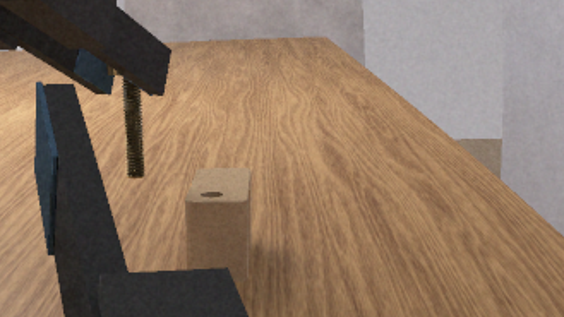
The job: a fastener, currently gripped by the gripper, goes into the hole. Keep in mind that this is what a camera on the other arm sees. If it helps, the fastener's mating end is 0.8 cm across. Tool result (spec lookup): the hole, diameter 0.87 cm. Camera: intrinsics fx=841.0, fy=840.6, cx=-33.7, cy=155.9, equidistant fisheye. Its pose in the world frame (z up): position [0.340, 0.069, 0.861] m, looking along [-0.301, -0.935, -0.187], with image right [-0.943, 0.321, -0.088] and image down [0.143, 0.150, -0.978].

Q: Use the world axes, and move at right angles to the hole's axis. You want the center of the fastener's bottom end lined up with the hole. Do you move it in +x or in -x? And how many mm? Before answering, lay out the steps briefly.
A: Move right ≈ 30.1 mm, along [-0.85, 0.53, 0.00]
Move away from the camera ≈ -25.5 mm, along [-0.53, -0.85, 0.00]
x: 30.1 × -0.85 + -25.5 × -0.53 = -12.1 mm
Answer: -x, 12.1 mm
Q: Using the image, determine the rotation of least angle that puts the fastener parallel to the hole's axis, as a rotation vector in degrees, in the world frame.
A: [1, 0, 0]
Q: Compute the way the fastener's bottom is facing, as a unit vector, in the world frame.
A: [0.00, -0.01, -1.00]
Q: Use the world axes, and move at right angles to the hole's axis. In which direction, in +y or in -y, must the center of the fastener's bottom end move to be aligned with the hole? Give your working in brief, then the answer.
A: Move right ≈ 30.1 mm, along [-0.85, 0.53, 0.00]
Move away from the camera ≈ -25.5 mm, along [-0.53, -0.85, 0.00]
y: 30.1 × 0.53 + -25.5 × -0.85 = 37.6 mm
Answer: +y
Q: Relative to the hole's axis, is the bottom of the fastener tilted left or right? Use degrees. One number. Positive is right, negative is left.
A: 0
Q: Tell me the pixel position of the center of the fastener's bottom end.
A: (135, 176)
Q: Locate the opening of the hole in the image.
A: (212, 194)
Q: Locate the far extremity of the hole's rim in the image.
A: (211, 191)
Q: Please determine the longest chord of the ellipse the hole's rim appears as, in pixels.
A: 22 px
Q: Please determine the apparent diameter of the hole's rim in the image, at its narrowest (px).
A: 6 px
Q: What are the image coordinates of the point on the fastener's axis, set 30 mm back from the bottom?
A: (132, 104)
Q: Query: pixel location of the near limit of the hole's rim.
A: (212, 197)
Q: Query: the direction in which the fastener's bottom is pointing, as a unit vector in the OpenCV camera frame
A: [0.09, 0.98, 0.20]
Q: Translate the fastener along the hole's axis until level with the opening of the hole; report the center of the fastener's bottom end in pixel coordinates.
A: (136, 182)
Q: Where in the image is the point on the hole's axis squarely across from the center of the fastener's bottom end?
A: (211, 188)
